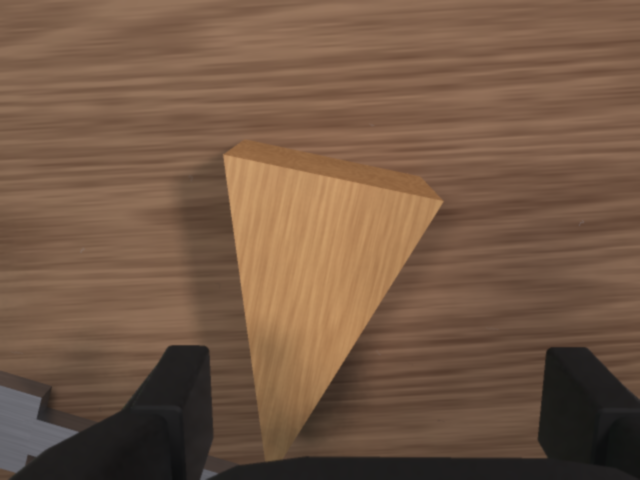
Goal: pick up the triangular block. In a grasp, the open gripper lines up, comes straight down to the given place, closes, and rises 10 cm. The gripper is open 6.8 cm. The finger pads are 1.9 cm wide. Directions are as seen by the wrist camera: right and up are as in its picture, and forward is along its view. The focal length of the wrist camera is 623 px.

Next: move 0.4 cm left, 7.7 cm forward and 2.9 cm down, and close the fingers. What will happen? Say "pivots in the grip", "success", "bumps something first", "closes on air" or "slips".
success
